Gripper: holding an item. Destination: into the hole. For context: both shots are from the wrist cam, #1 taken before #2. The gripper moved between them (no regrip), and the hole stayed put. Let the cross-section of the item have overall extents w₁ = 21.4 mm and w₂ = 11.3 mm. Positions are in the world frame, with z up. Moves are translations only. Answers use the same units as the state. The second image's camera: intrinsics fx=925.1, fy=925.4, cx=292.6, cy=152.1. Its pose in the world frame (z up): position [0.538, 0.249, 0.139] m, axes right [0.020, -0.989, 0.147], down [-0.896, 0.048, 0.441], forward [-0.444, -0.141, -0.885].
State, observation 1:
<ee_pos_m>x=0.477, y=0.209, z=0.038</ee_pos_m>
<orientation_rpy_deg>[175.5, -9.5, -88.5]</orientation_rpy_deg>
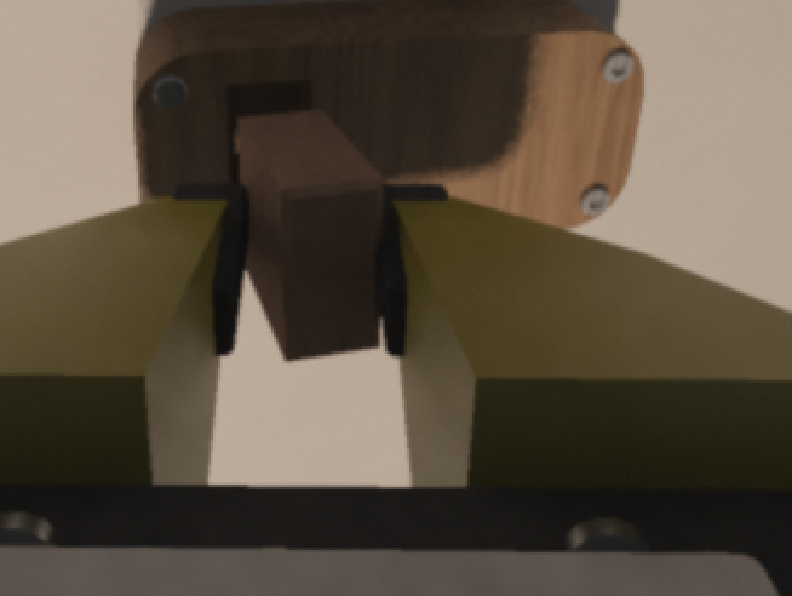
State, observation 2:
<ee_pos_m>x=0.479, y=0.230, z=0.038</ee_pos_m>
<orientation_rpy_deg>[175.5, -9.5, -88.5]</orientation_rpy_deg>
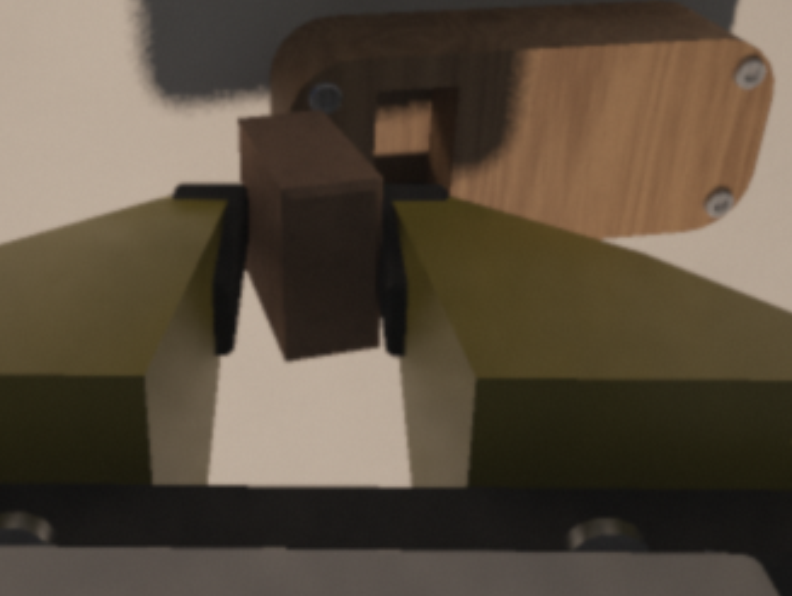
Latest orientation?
[175.5, -9.5, -88.5]
